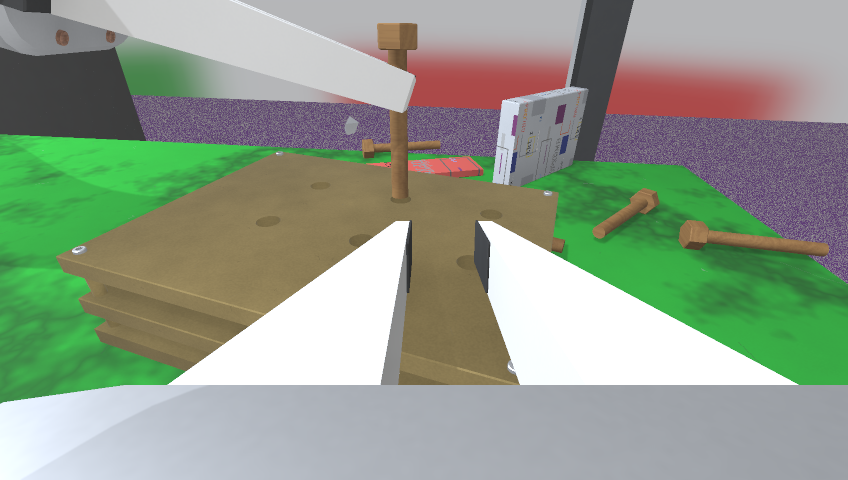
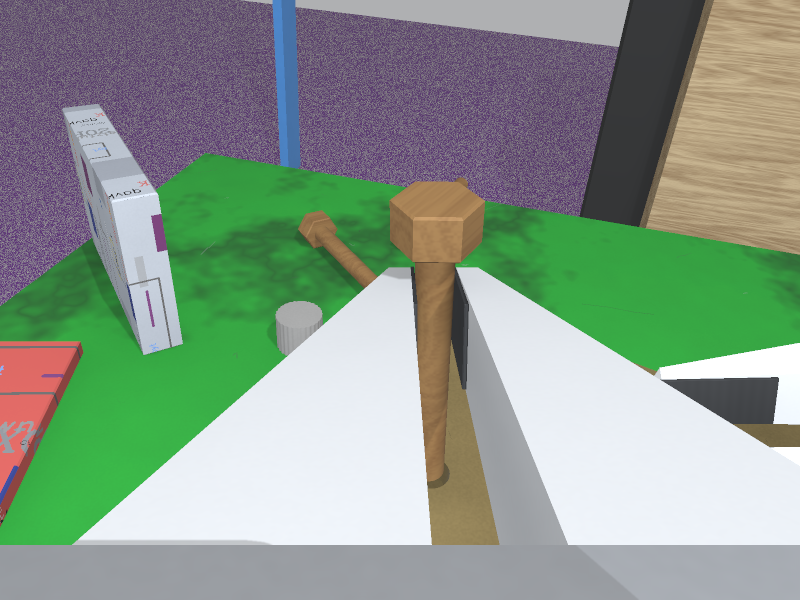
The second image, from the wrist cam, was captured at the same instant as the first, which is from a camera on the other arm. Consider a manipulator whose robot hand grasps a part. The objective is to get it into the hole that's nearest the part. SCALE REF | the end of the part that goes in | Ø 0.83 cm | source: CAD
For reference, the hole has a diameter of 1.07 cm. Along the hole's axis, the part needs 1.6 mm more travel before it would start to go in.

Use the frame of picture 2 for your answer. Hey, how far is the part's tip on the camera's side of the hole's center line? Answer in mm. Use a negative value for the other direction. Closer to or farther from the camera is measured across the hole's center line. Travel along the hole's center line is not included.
0.3
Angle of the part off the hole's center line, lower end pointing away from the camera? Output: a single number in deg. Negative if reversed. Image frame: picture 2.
1
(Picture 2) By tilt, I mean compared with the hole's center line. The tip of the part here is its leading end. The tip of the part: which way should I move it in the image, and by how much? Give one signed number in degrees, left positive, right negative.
3°
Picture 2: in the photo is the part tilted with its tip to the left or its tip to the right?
right
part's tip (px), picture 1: [400, 195]
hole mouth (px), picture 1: [400, 199]
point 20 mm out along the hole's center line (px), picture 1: [400, 161]
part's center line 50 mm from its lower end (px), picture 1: [398, 92]
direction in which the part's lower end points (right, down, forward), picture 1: [-0.01, 0.89, 0.46]
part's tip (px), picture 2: [427, 468]
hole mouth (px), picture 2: [429, 472]
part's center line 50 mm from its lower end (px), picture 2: [433, 313]
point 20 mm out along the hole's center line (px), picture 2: [435, 417]
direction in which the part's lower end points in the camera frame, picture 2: [0.00, 0.82, 0.58]
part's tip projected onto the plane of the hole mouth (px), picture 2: [427, 472]
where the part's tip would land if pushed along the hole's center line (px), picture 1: [400, 198]
